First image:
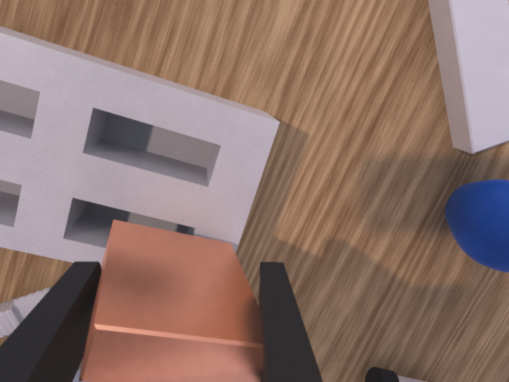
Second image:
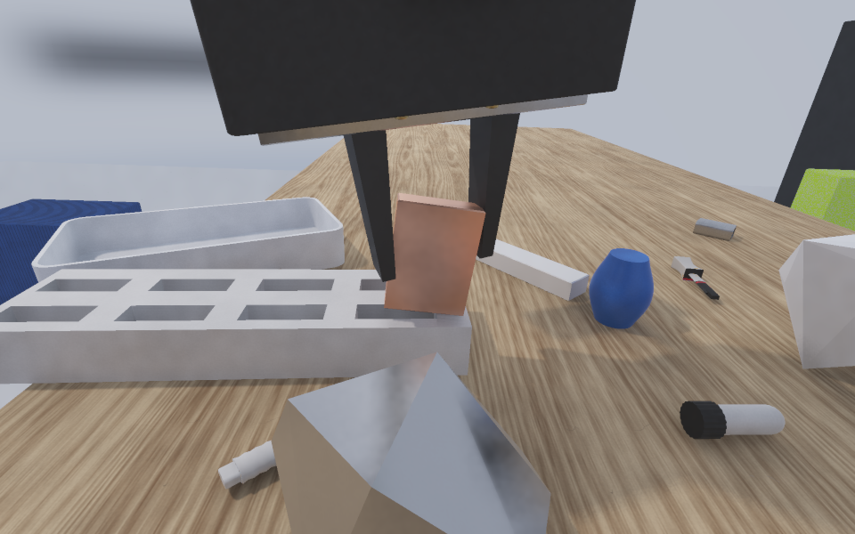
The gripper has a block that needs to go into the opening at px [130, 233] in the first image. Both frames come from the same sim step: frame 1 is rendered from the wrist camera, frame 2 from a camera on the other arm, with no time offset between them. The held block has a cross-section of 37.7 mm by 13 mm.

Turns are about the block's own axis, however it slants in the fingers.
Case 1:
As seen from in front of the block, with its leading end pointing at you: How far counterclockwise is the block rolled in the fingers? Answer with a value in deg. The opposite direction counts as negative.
18

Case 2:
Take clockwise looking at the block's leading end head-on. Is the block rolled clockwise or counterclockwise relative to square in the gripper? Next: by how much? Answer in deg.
18° counterclockwise

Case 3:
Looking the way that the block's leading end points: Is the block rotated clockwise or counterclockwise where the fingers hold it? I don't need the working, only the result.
Clockwise

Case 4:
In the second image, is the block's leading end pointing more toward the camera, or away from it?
Away
